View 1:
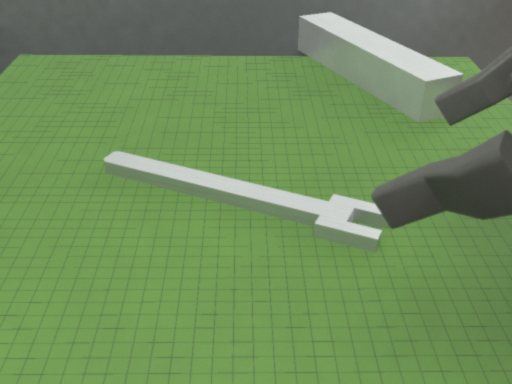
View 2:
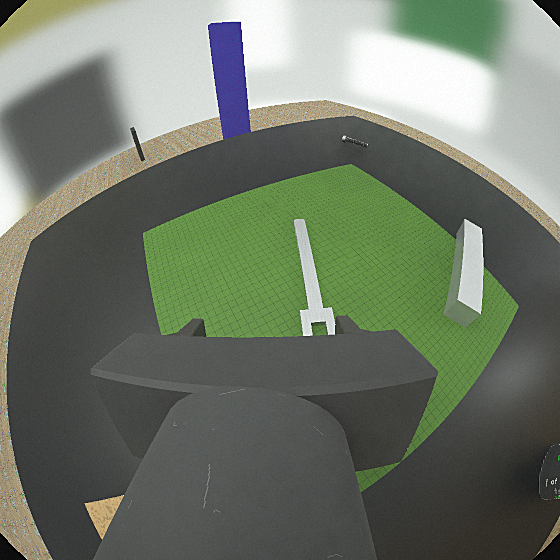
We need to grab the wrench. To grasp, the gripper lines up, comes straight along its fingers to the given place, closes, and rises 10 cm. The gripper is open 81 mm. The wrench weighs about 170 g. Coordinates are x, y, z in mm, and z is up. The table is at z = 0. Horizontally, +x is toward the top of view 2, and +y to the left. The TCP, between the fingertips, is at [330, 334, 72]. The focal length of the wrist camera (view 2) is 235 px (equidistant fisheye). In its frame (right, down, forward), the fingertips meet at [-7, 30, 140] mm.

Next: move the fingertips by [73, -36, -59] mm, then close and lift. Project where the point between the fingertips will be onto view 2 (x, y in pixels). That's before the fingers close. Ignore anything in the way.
[311, 286]

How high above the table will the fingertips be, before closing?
13 mm

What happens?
It slips out as the fingers close.

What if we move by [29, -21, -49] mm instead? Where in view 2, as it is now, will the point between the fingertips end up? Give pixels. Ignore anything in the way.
[298, 322]

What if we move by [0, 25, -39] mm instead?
[240, 350]

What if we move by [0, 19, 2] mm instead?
[237, 327]

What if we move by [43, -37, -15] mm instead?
[320, 284]

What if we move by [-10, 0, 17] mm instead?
[265, 332]

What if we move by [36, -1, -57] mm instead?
[275, 319]

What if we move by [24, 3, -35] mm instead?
[269, 320]
